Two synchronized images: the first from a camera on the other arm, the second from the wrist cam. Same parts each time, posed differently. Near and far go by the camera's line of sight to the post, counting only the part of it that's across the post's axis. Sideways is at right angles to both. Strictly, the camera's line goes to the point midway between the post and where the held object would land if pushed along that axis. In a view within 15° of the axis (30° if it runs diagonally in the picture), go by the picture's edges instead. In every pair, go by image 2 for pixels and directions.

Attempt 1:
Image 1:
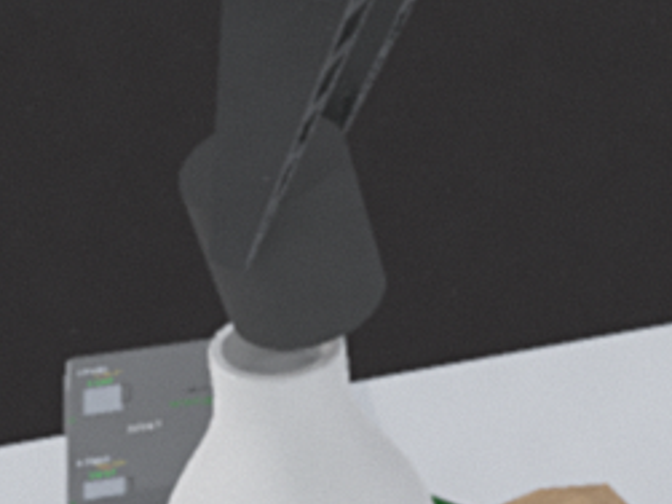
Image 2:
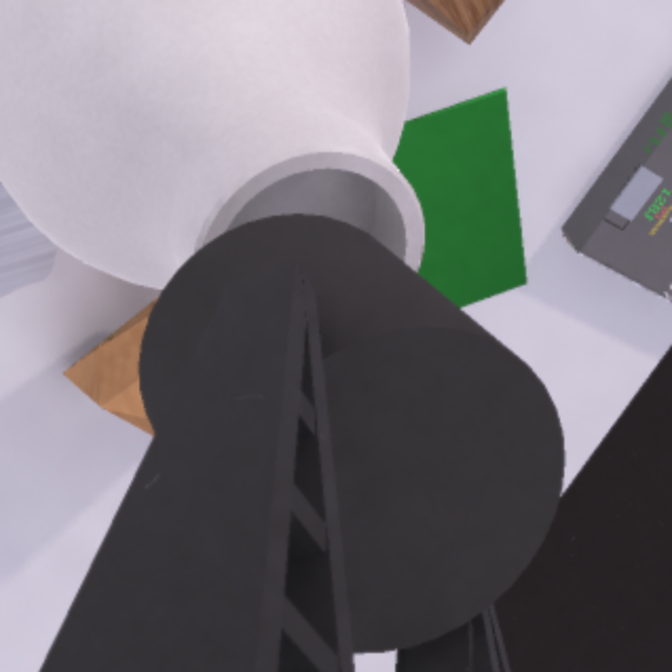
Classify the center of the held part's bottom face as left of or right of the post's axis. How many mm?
Left, 7.1 mm
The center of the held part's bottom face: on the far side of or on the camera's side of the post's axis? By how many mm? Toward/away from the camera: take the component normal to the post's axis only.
Far side, 0.4 mm
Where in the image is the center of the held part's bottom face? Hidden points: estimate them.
(285, 358)
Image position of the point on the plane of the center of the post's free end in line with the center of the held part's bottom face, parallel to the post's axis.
(253, 301)

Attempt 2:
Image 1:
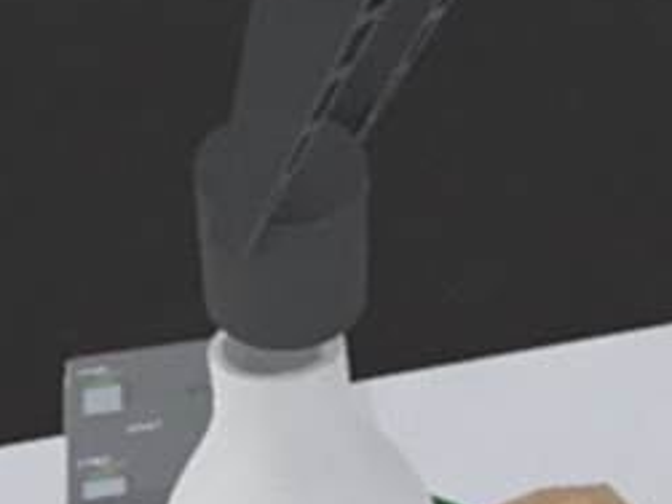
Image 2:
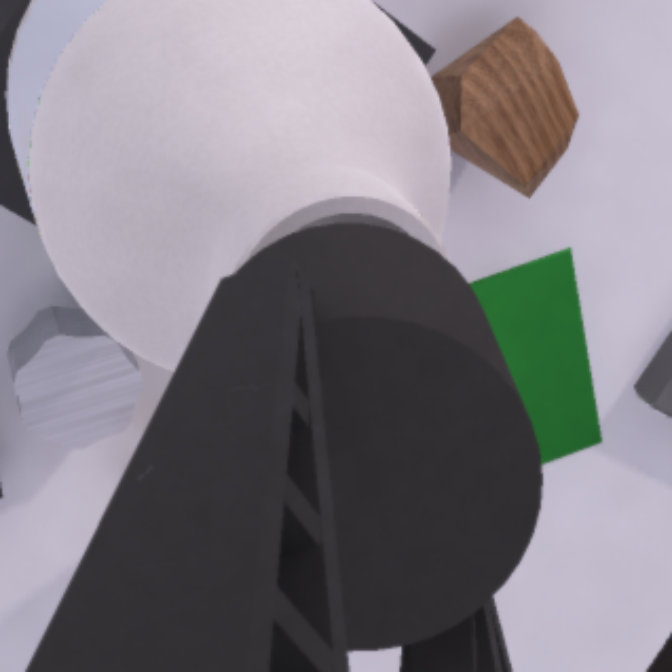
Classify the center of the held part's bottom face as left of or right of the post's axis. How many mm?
Left, 2.9 mm
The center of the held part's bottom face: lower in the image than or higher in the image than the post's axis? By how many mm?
Lower, 1.4 mm
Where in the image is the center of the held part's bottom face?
(347, 367)
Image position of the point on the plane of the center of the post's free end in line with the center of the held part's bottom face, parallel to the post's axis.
(316, 324)
